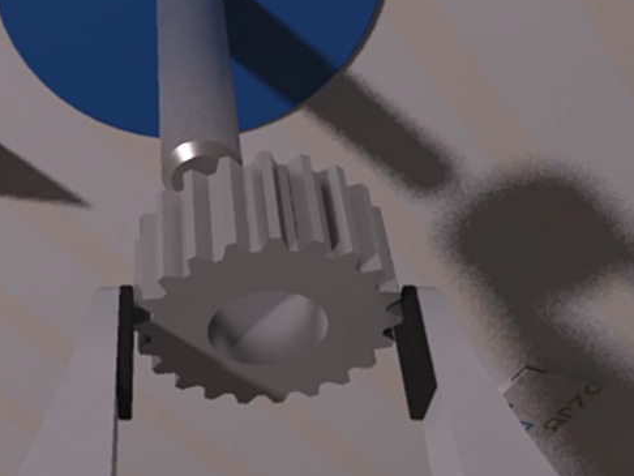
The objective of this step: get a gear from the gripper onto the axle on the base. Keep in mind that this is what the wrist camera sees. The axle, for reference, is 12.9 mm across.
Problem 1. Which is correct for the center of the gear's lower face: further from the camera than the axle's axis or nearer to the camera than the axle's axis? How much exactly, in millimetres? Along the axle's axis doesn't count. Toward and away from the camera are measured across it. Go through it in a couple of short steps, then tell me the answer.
Leading end at [258, 245], axle at [202, 180]
Gap along the axis ≈ 14.2 mm
Pushed straight on, it lands at [250, 182]
Its miss has a component of 7.5 px further from the camera
Scale that way ≈ 5.03 px/mm
Offset = 7.5 / 5.03 = 1.5 mm
Final answer: Further, 1.5 mm

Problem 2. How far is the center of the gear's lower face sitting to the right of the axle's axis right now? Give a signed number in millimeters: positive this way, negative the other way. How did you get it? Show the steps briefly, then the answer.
Leading end at [258, 245], axle at [202, 180]
Gap along the axis ≈ 14.2 mm
Pushed straight on, it lands at [250, 182]
Its miss has a component of 47.0 px to the right
Scale that way ≈ 6.48 px/mm
Offset = 47.0 / 6.48 = 7.3 mm
Final answer: +7.3

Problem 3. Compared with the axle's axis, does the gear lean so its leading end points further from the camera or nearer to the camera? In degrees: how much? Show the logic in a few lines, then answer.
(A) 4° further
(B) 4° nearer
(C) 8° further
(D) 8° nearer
If it were straight, the gear would be seen about 43° from end-on
It's seen about 47° from end-on
Its rear end leans 47 - 43 = 4° further from the camera, so its leading end points nearer to the camera
Final answer: B
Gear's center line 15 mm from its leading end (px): [267, 327]
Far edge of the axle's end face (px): [205, 203]
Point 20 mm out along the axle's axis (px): [209, 271]
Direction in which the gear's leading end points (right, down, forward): [-0.01, -0.76, 0.64]
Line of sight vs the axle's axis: 39°
